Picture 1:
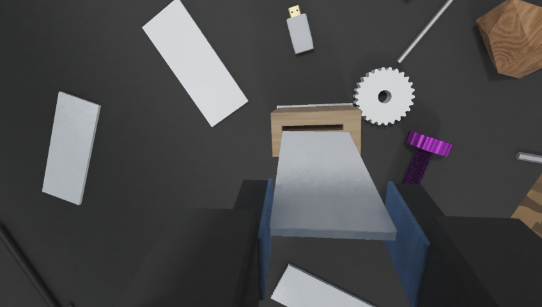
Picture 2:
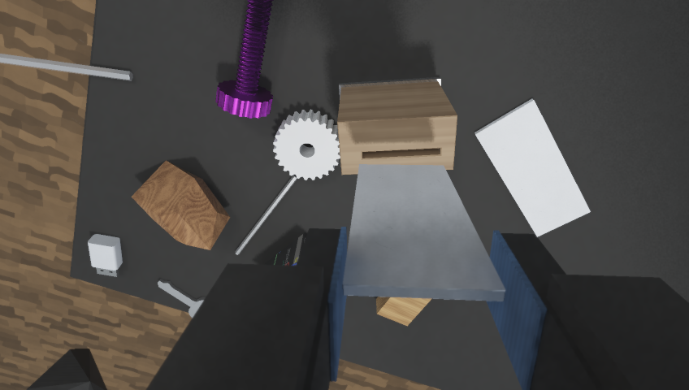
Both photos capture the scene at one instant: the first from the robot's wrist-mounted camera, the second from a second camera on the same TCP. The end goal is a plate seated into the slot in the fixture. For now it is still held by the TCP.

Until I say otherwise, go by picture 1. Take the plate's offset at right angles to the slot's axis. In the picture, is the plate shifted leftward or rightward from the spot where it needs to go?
It's shifted rightward.

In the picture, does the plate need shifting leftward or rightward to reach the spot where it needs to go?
It needs shifting leftward.

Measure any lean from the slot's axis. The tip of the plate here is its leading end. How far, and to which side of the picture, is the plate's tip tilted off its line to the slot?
2° to the left

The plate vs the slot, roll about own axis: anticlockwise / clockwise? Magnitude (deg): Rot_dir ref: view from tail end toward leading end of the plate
Clockwise, 3°

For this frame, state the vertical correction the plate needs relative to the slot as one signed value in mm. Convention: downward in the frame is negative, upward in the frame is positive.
+1.2 mm

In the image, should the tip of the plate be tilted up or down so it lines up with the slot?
down

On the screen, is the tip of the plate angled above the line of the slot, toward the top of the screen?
Yes
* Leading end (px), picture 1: (315, 134)
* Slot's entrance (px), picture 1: (312, 128)
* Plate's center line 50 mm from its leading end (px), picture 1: (321, 173)
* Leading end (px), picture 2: (400, 167)
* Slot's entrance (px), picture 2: (401, 153)
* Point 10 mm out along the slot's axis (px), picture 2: (403, 163)
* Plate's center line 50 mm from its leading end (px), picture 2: (409, 217)
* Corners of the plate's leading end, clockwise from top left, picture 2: (359, 164), (443, 165), (442, 171), (359, 170)
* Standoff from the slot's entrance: 16.1 mm
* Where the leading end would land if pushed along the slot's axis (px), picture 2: (397, 151)
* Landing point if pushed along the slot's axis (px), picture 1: (314, 130)

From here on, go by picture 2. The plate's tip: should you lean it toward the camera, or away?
toward

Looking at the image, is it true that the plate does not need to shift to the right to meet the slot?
No

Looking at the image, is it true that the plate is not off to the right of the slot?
Yes
